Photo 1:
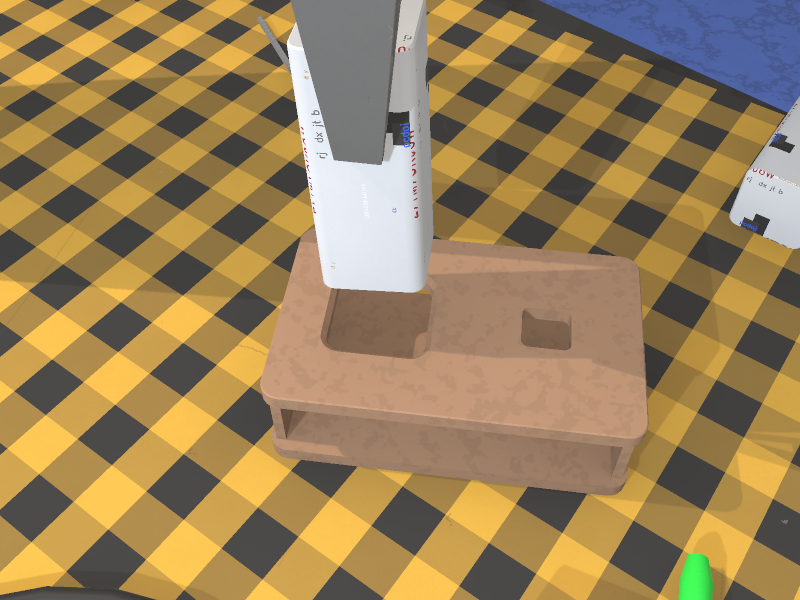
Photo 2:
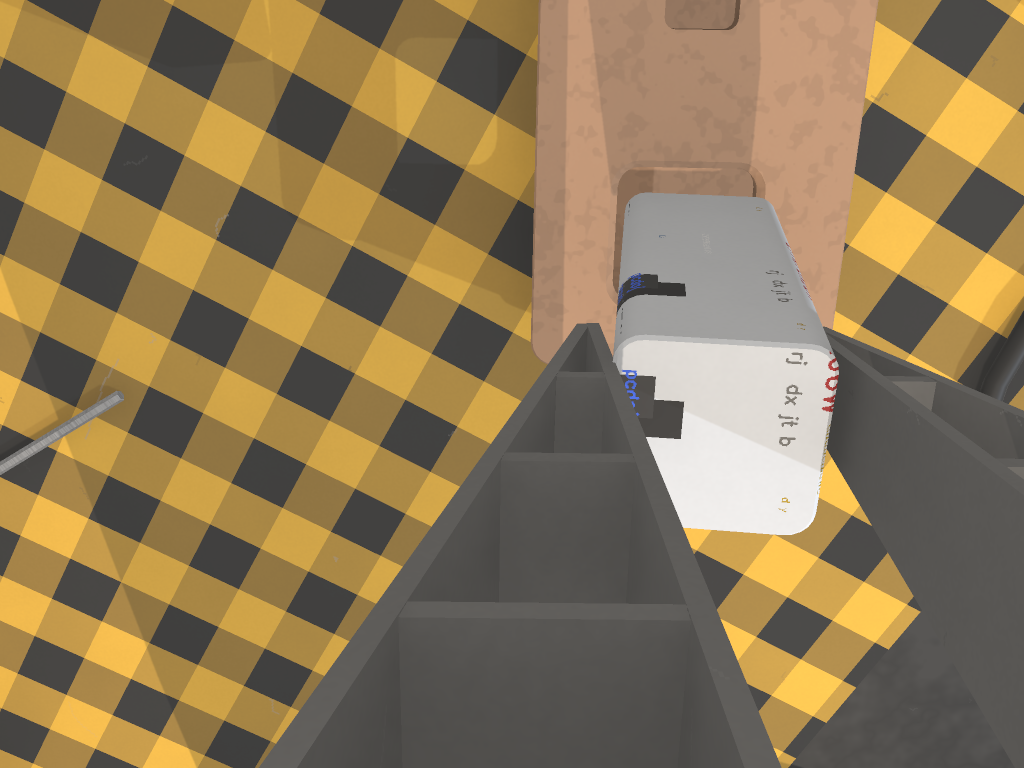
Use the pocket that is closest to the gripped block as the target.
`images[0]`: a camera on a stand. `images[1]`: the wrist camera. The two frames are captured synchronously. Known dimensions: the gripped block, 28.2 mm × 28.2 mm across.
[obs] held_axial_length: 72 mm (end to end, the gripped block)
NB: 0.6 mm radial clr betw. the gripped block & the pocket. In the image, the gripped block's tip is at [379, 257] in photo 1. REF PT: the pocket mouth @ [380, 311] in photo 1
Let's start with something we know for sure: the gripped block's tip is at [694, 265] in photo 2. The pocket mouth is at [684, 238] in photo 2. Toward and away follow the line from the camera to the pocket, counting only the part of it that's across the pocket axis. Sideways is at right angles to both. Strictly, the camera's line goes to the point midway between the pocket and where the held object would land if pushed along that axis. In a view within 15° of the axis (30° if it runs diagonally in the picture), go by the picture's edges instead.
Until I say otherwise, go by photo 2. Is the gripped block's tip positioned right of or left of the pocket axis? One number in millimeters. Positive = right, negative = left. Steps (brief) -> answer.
Tip at [694, 265], pocket at [684, 238]
Gap along the axis ≈ 23.2 mm
Pushed straight in, it lands at [679, 237]
Its miss has a component of 3.9 px left
Scale that way ≈ 4.76 px/mm
Offset = 3.9 / 4.76 = 0.8 mm
=> -0.8

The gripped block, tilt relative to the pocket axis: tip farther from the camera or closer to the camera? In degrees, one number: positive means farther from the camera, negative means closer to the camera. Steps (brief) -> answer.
Tip at [694, 265]
50 mm back along its center line: [708, 372]
If it were straight, that would be at [742, 353]
The difference has a component of 1.3 px farther from the camera
At about 6.23 px/mm, that's 1.3 / 6.23 = 0.2 mm
Its back end leans asin(0.2 / 50) = 0° that way
=> 0

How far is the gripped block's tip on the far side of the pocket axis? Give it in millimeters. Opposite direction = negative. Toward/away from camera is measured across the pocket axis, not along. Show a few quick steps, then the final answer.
Photo 2: tip at [694, 265], pocket at [684, 238]
Photo 1: tip at [379, 257], pocket at [380, 311]
Let g be the gap along the axis, d the offset away from photo 2's camera, and s the offset to the right in photo 2
s ≈ -0.8 mm
In photo 2 it looks 5.6 mm out along the axis: 0.27 g + 0.96 d + 0.01 s = 5.6
In photo 1 it looks 15.3 mm out along the axis: 0.63 g - 0.3 d - 0.72 s = 15.3
Solving: g = 23.1 mm, d = -0.6 mm
=> -0.6
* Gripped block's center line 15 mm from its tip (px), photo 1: [376, 215]
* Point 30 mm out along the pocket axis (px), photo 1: [378, 242]
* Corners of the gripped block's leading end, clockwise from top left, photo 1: [341, 224], [433, 228], [422, 293], [323, 287]
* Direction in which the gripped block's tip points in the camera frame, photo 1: [0.05, 0.71, 0.70]
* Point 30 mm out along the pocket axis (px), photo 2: [705, 275]
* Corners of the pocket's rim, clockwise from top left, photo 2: [619, 167], [760, 170], [746, 305], [612, 302]
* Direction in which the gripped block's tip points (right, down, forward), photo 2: [0.12, -0.42, 0.90]
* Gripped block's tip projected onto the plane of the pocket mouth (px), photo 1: [381, 308]

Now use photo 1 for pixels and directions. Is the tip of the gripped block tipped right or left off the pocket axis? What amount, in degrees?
3° right

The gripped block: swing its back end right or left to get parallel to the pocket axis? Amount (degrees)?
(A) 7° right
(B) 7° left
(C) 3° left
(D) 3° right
D
